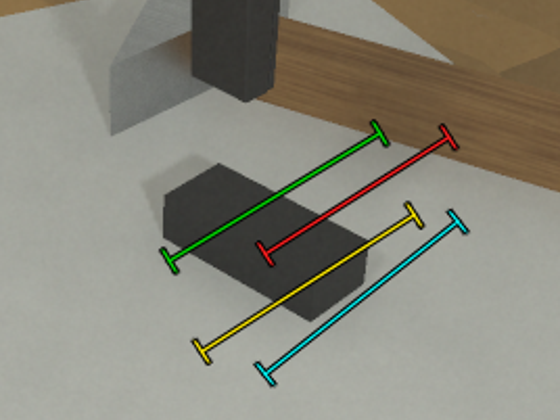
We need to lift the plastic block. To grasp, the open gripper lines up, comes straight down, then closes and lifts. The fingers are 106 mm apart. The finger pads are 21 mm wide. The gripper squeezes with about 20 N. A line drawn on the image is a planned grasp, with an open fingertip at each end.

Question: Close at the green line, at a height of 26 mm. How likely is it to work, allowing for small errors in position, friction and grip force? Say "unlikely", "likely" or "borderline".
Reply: unlikely
